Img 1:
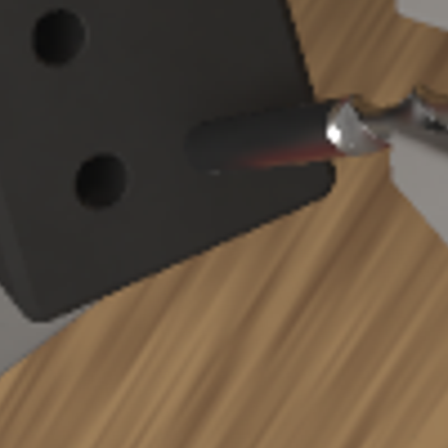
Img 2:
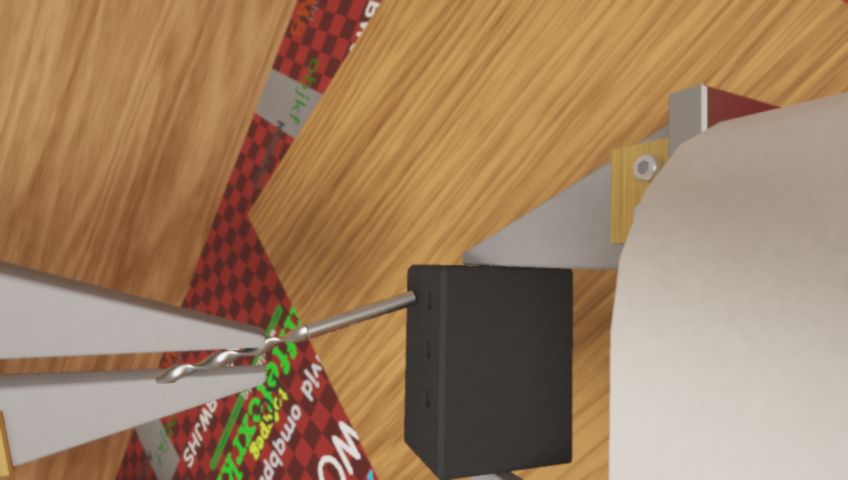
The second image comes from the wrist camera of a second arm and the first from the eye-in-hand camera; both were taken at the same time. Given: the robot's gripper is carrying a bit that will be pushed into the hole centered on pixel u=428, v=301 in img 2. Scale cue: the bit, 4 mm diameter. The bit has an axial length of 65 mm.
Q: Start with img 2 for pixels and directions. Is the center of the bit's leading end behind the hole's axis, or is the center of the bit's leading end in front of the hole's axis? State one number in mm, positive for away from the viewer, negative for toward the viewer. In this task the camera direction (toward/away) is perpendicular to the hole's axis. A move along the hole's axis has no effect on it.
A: 8
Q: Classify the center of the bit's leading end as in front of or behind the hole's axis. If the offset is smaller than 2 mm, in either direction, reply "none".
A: behind
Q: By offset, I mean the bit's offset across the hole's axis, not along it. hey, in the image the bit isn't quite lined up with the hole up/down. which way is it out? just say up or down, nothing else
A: up
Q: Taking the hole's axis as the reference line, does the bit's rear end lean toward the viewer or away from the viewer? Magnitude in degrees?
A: away, 8 degrees
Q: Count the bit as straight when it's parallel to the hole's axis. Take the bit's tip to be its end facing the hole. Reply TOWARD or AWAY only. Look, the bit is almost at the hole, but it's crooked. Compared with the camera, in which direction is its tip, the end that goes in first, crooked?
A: TOWARD
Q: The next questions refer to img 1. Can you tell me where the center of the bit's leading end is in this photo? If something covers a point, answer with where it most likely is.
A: (206, 148)
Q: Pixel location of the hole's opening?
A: (103, 181)
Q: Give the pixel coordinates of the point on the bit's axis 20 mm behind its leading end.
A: (305, 133)
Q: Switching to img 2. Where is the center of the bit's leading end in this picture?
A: (415, 297)
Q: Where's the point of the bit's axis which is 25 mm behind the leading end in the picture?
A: (323, 326)
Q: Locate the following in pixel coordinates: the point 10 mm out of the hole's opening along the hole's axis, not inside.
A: (390, 301)
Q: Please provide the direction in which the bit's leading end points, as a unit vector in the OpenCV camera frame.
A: [0.93, -0.27, 0.24]
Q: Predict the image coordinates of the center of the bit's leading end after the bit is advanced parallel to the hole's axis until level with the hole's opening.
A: (417, 297)
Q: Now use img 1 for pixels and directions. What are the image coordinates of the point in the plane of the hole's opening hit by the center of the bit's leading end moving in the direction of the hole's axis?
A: (203, 145)
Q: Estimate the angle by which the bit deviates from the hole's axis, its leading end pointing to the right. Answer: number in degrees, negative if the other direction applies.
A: -1
